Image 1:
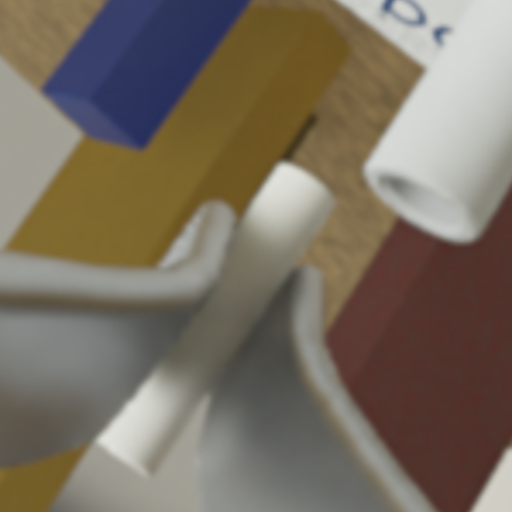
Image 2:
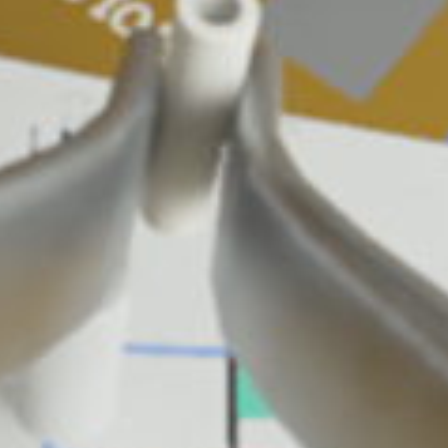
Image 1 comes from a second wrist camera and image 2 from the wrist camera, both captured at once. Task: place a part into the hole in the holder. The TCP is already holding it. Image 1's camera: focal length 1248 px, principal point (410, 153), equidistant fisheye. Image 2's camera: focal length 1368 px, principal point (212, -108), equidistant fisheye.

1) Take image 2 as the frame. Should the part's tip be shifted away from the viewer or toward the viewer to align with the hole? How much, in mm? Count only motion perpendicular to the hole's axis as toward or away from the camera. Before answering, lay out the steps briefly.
Image 2: tip at (173, 208), hole at (69, 267)
Image 1: tip at (307, 186), hole at (420, 205)
Let g be the gap along the axis, d the offset away from image 2's camera, and s the offset to the right in image 2
s ≈ 9.3 mm
In image 2 it looks 6.4 mm out along the axis: 0.48 g + 0.88 d - 0.06 s = 6.4
In image 1 it looks 4.3 mm out along the axis: 0.95 g + 0.31 d - 0.05 s = 4.3
Solving: g = 3.0 mm, d = 6.3 mm
=> 6.3 mm toward

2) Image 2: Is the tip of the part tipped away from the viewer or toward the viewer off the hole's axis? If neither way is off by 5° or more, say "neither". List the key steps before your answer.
If it were straight, the part would be seen about 31° from end-on
It's seen about 31° from end-on
Its tail end leans 31 - 31 = 0°
=> neither
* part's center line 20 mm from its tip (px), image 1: (190, 357)
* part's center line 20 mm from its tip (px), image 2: (199, 89)
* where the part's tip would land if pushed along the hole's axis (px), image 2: (170, 223)
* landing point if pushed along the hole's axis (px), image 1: (323, 162)

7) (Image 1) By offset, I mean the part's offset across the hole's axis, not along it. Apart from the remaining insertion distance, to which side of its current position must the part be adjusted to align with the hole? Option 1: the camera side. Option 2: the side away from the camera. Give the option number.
1

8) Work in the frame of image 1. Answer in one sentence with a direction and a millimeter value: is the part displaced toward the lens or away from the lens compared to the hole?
It is displaced 5.3 mm away from the lens.
